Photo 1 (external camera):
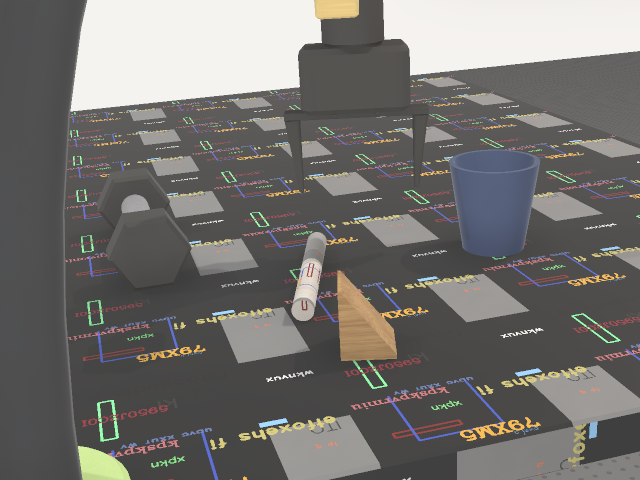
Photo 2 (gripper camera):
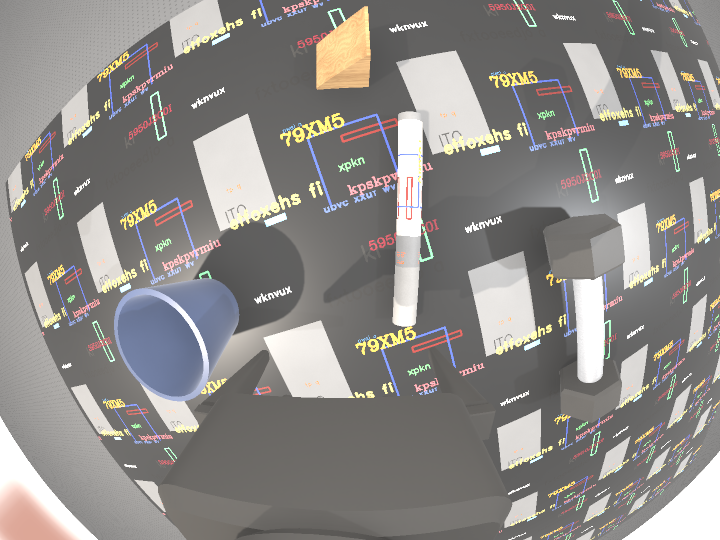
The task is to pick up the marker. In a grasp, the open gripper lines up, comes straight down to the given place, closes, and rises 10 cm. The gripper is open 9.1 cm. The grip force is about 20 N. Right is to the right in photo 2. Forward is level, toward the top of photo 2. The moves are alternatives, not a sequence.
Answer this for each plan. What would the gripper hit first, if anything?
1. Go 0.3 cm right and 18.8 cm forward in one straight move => Nothing
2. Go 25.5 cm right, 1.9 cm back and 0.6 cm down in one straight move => Nothing
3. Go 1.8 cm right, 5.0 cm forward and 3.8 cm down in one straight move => Nothing
